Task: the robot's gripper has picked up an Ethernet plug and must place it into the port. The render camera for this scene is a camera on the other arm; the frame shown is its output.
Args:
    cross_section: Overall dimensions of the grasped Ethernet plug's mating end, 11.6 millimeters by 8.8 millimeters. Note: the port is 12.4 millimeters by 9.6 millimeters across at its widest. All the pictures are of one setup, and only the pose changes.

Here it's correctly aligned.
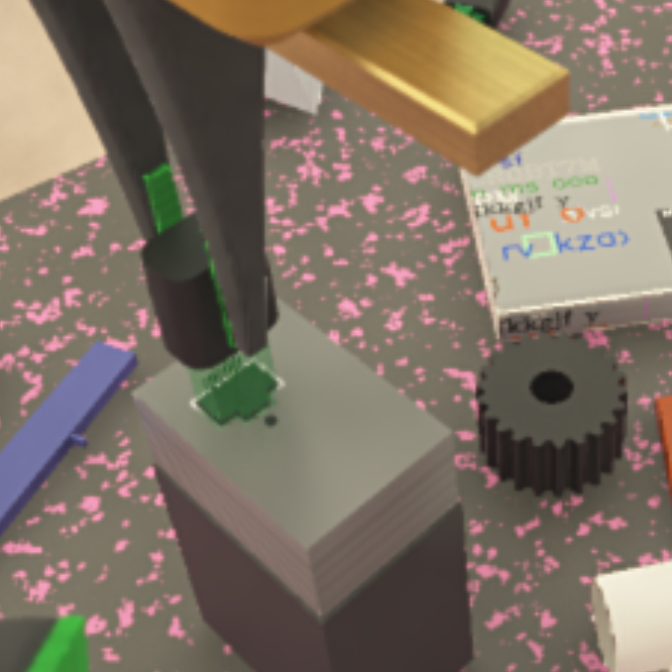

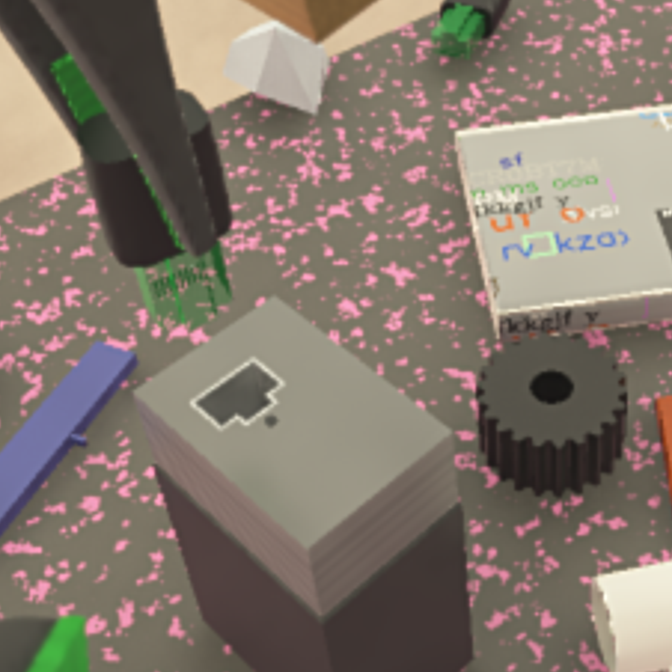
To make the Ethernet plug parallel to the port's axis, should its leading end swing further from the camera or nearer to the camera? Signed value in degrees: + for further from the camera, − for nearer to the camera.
0

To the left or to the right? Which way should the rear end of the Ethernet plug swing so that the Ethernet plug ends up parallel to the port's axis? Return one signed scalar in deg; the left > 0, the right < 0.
0
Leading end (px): [189, 303]

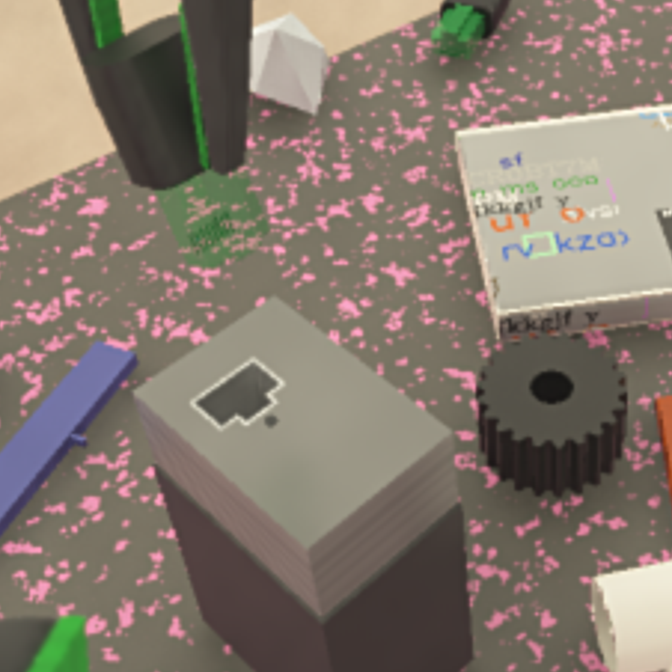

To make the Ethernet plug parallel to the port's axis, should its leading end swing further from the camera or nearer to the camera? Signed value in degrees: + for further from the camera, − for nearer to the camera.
18

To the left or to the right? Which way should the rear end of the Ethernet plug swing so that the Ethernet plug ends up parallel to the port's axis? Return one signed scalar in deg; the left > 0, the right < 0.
-9
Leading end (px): [229, 248]

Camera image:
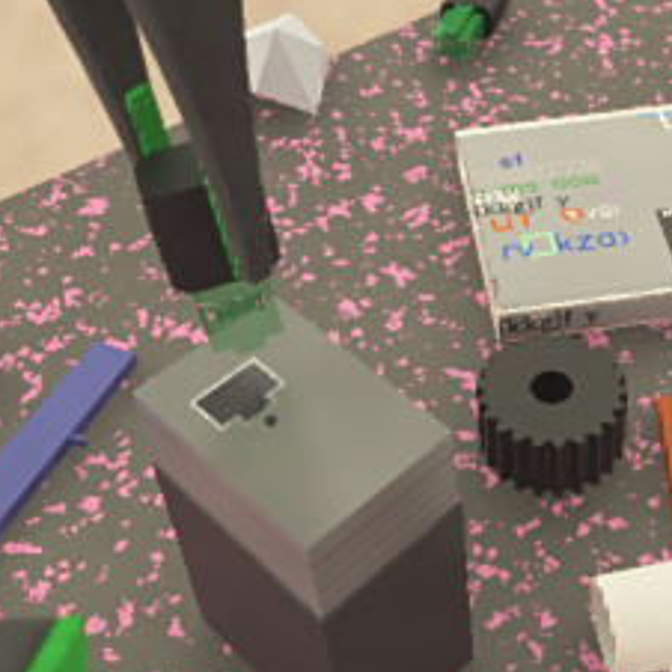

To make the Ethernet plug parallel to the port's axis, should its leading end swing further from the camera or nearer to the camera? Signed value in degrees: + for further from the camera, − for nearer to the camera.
3

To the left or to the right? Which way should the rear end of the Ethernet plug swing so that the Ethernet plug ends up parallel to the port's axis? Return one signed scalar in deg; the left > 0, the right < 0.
-4
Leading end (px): [246, 329]

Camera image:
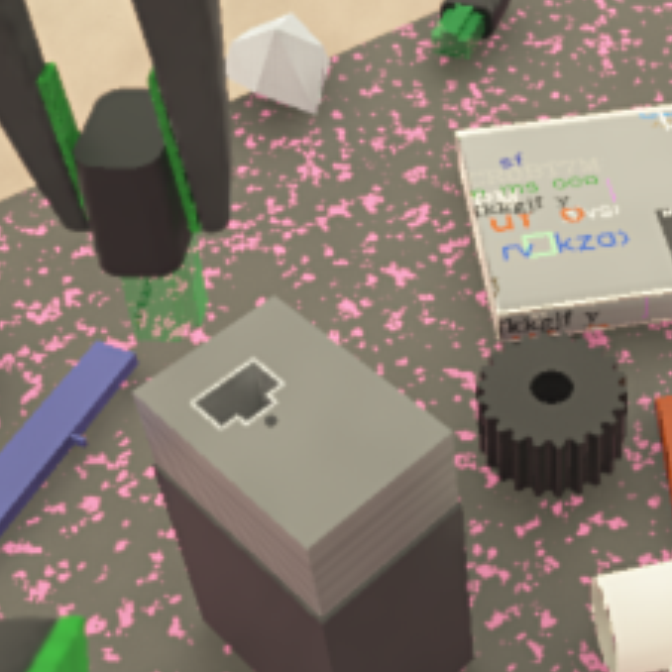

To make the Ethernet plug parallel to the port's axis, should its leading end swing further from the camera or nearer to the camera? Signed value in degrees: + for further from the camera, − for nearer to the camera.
0

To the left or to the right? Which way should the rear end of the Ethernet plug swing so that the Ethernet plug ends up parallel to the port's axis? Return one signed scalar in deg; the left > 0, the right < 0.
2
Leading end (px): [167, 313]
